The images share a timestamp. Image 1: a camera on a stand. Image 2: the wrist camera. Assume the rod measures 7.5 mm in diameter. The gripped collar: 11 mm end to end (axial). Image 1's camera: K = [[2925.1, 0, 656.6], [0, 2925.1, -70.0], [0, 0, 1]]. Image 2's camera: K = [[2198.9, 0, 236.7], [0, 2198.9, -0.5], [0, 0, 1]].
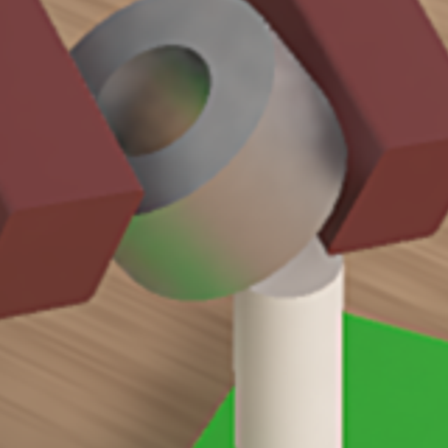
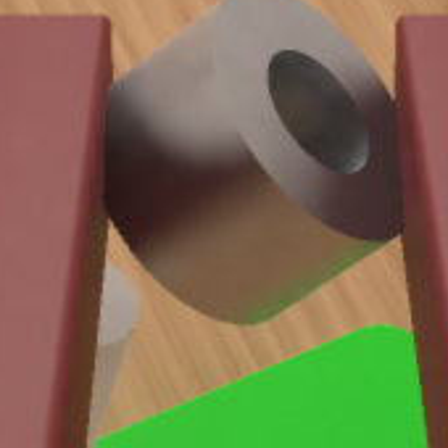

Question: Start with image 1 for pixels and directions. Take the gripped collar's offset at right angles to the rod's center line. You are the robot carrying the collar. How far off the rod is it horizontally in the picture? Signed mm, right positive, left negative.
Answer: -3.8 mm

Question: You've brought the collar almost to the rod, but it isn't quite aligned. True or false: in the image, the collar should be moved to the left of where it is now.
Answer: False

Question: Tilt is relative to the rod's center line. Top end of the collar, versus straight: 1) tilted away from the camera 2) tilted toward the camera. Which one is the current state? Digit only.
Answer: 2

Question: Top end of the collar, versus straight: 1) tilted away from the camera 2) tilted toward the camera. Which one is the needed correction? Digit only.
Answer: 1
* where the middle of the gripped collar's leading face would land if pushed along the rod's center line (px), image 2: [158, 298]
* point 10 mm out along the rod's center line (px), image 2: [113, 193]
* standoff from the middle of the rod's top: 9.5 mm
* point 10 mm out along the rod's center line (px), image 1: [287, 148]
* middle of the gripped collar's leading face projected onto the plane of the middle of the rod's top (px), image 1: [231, 296]
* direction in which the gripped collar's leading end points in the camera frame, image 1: [0.35, 0.58, 0.74]
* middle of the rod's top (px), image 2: [80, 299]

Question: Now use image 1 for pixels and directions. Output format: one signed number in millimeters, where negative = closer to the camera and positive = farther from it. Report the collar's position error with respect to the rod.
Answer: -3.4

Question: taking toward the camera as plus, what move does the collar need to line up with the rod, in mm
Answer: -3.4 mm
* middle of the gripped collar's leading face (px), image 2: [192, 199]
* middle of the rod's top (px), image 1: [287, 261]
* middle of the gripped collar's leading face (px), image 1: [229, 187]
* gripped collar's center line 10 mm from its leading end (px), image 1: [157, 106]

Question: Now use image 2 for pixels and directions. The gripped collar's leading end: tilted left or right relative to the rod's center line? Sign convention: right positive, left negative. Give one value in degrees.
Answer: -29

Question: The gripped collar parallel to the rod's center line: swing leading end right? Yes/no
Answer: yes
